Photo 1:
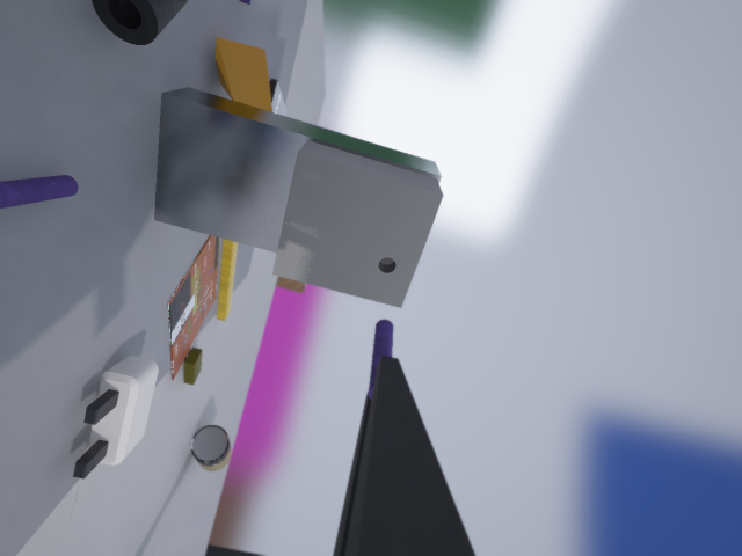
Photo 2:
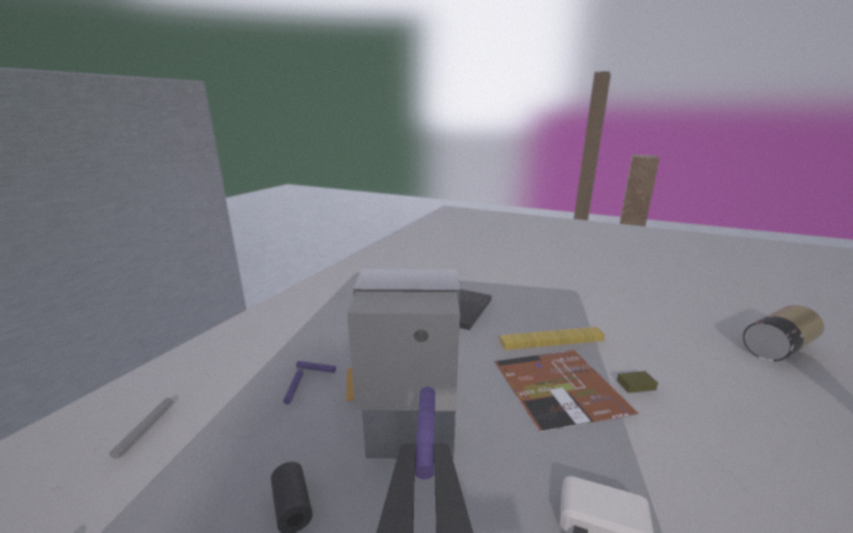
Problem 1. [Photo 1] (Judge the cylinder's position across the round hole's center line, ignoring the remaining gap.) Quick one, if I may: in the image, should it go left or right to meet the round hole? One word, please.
right

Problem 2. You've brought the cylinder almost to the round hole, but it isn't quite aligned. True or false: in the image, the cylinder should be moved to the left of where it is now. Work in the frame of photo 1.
False

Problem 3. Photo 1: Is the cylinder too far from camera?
Yes
